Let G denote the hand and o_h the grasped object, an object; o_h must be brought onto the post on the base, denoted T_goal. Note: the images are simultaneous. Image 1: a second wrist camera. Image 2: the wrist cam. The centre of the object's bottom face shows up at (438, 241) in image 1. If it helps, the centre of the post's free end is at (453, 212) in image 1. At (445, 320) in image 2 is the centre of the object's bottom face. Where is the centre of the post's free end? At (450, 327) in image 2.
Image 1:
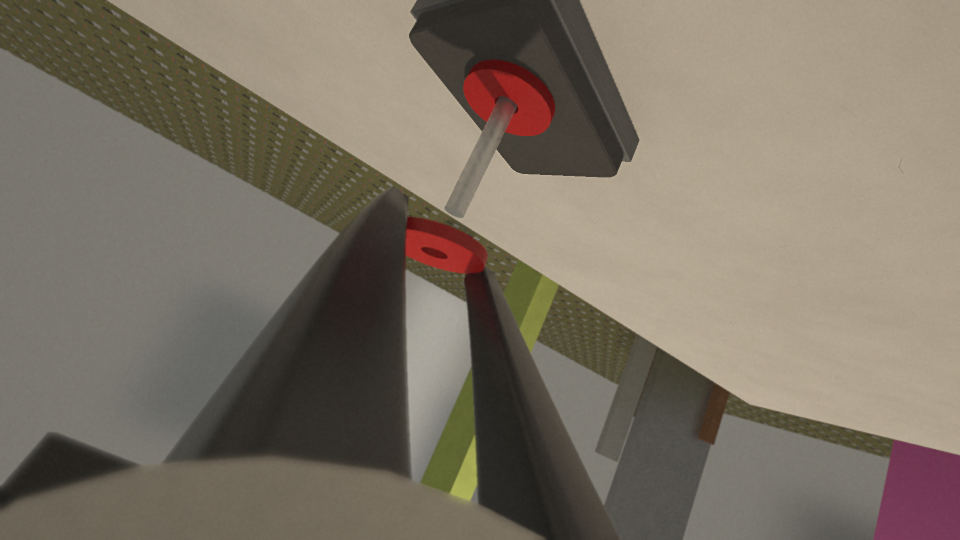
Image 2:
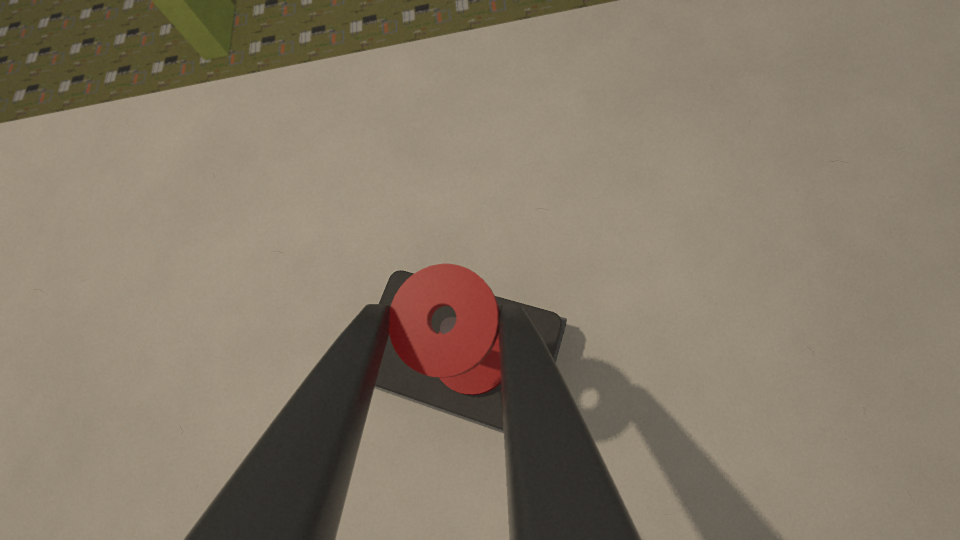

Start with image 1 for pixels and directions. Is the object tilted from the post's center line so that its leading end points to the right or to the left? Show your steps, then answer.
Leading end at (438, 241)
10 mm back along its center line: (429, 268)
If it were straight, that would be at (425, 267)
The difference has a component of 3.6 px to the right
At about 3.03 px/mm, that's 3.6 / 3.03 = 1.2 mm
Its back end leans asin(1.2 / 10) = 7° that way, so its leading end points to the left
Final answer: Left
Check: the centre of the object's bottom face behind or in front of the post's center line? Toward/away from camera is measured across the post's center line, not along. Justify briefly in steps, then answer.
Image 1: leading end at (438, 241), post at (453, 212)
Image 2: leading end at (445, 320), post at (450, 327)
Let g be the gap along the axis, d the offset away from image 1's camera, and s the offset to the right in image 1
s ≈ -0.4 mm
In image 1 it looks 10.9 mm out along the axis: 0.95 g + 0.32 d = 10.9
In image 2 it looks 2.6 mm out along the axis: 0.31 g + 0.92 d + 0.26 s = 2.6
Solving: g = 11.8 mm, d = -1.0 mm
Final answer: In front
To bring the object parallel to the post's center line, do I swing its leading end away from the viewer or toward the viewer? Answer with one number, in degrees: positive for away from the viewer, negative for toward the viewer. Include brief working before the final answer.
Leading end at (438, 241)
10 mm back along its center line: (429, 268)
If it were straight, that would be at (425, 267)
The difference has a component of 0.4 px toward the viewer
At about 0.57 px/mm, that's 0.4 / 0.57 = 0.7 mm
Its back end leans asin(0.7 / 10) = 4° that way, so its leading end points away from the viewer
Final answer: -4
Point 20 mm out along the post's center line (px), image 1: (429, 263)
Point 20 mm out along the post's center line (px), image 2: (437, 311)
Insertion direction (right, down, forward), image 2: [0.14, 0.35, 0.93]
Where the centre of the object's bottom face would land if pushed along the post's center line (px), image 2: (452, 329)
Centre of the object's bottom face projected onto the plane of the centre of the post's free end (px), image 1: (453, 211)
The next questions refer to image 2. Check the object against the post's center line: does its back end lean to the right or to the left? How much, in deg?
5° left
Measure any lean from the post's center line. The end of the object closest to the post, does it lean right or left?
It leans right.
